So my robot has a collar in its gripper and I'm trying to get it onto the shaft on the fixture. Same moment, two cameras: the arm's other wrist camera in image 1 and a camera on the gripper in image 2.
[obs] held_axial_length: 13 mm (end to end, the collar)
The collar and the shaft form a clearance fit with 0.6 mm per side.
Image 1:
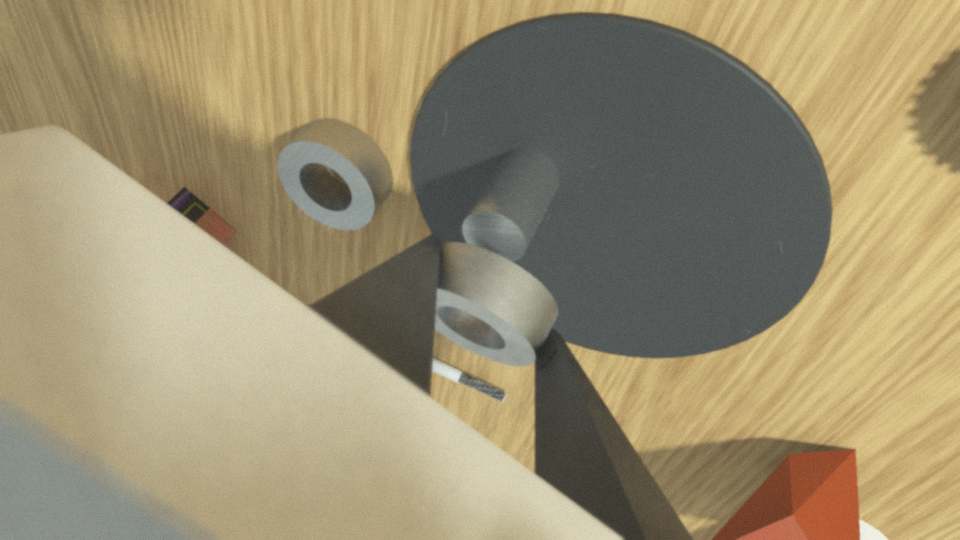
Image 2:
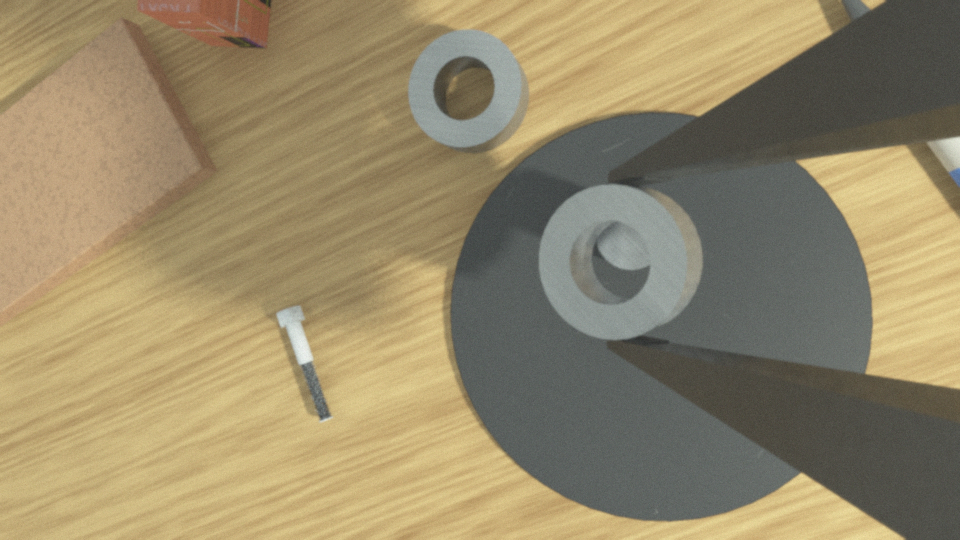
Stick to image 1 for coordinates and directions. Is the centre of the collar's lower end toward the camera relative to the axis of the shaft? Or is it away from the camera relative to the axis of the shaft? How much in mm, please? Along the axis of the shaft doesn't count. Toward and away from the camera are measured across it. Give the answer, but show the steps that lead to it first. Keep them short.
Leading end at [495, 284], shaft at [493, 237]
Gap along the axis ≈ 11.9 mm
Pushed straight on, it lands at [511, 252]
Its miss has a component of 4.0 px away from the camera
Scale that way ≈ 2.66 px/mm
Offset = 4.0 / 2.66 = 1.5 mm
=> 1.5 mm away
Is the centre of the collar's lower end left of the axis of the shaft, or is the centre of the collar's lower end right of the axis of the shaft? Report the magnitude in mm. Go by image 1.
5.8 mm right
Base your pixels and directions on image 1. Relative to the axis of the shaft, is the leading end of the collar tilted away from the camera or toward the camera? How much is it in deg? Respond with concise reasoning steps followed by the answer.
If it were straight, the collar would be seen about 50° from end-on
It's seen about 68° from end-on
Its back end leans 68 - 50 = 18° away from the camera, so its leading end points toward the camera
=> 18° toward
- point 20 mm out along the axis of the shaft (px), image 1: [463, 292]
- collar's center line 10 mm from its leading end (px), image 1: [476, 317]
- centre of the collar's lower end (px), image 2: [628, 259]
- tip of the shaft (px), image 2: [631, 235]
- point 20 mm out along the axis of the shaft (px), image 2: [627, 232]
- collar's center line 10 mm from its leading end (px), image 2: [613, 261]
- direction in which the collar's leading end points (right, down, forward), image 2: [0.52, -0.07, 0.85]
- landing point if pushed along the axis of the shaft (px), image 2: [630, 259]
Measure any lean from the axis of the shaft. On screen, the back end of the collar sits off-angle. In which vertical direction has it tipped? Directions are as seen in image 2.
Down
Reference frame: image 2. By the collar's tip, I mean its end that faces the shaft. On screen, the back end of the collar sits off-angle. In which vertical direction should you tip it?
Up
